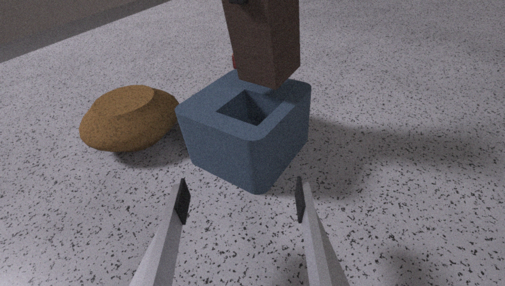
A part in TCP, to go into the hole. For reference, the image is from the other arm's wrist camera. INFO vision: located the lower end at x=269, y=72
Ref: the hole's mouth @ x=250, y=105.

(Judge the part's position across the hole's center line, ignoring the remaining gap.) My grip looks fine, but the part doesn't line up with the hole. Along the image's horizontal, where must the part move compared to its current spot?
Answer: To the left of it.
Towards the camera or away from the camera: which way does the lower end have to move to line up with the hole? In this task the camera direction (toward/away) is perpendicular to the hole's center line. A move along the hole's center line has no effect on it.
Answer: Towards
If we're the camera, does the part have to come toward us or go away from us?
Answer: toward us
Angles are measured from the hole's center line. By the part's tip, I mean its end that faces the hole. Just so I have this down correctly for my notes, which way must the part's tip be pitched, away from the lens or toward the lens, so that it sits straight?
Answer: Toward
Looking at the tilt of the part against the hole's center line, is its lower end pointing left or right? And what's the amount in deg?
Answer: Right, 4 degrees
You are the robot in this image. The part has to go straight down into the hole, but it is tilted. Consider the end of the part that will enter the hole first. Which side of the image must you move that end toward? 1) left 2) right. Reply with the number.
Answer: 1
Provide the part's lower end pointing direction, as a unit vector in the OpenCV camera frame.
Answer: [0.15, 0.69, 0.71]
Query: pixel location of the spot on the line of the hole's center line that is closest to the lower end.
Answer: x=248, y=86
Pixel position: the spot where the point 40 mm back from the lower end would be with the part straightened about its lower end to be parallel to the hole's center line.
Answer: x=267, y=15
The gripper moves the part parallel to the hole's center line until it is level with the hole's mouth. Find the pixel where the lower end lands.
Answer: x=270, y=91
